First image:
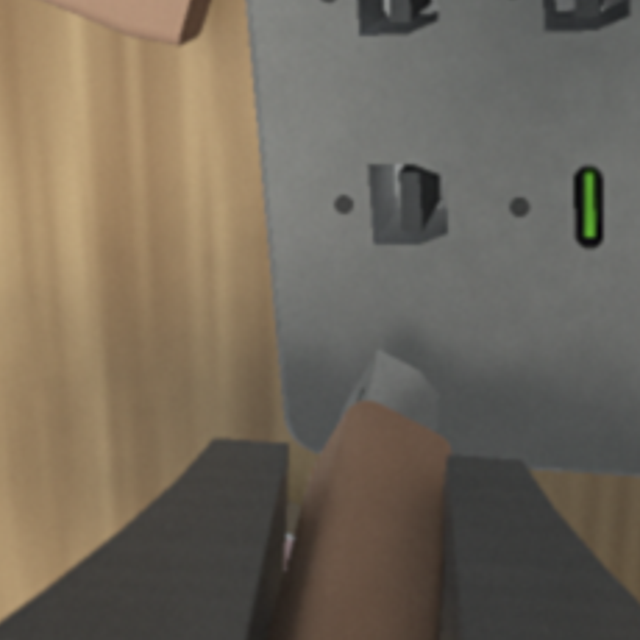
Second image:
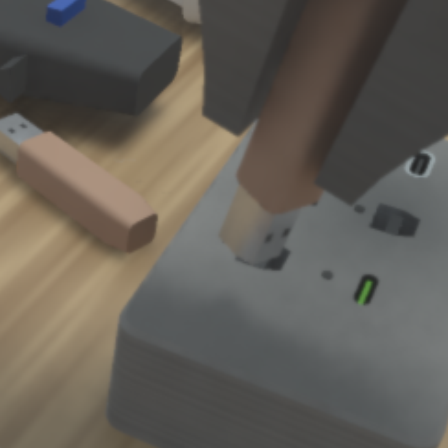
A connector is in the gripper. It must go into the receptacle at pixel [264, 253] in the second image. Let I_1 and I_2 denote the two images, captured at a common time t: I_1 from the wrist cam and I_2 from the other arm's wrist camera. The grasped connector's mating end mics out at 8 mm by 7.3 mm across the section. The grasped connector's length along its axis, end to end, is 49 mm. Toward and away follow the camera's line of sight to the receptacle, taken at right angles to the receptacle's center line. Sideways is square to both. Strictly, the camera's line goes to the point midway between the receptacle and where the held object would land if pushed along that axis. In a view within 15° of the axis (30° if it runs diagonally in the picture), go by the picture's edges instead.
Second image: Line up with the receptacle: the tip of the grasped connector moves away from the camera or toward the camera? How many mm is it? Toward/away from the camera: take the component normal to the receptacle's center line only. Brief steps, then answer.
The second image: tip at [250, 246], receptacle at [264, 253]
The first image: tip at [392, 398], receptacle at [408, 204]
Let g be the gap along the axis, d the offset away from the second image's camera, and s the offset to the right in the second image
s ≈ -2.4 mm
In the second image it looks 0.7 mm out along the axis: 0.79 g + 0.61 d + 0.01 s = 0.7
In the first image it looks 16.5 mm out along the axis: 0.38 g - 0.66 d - 0.65 s = 16.5
Solving: g = 12.7 mm, d = -15.3 mm
So: 15.3 mm away
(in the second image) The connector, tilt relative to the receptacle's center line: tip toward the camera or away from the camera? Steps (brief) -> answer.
Tip at [250, 246]
30 mm back along its center line: [321, 89]
If it were straight, that would be at [293, 77]
The difference has a component of 3.7 px toward the camera
At about 3.57 px/mm, that's 3.7 / 3.57 = 1.0 mm
Its back end leans asin(1.0 / 30) = 2° that way, so its tip points away from the camera
So: Away
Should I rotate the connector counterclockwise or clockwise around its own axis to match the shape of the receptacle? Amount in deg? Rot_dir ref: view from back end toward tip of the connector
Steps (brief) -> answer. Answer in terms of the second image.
Across its tip, its midline runs from [236, 231] to [265, 261]
Matched to the receptacle, that would run from [229, 236] to [272, 256]
So it's rolled about 31° clockwise
So: 31 deg counterclockwise
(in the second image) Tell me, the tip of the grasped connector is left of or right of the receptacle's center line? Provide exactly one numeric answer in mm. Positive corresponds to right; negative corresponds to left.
-2.4
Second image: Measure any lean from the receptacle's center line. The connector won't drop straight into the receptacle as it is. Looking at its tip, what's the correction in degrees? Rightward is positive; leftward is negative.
+8°
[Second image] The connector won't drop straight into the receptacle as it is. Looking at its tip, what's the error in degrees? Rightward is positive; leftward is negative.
-8°
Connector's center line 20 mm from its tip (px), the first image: [372, 514]
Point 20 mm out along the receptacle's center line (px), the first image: [361, 276]
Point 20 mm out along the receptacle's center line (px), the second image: [288, 160]
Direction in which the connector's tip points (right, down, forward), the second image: [-0.16, 0.68, 0.72]
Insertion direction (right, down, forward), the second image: [-0.04, 0.74, 0.67]
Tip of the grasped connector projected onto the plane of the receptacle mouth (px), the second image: [236, 305]
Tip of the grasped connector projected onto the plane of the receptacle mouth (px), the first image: [418, 342]
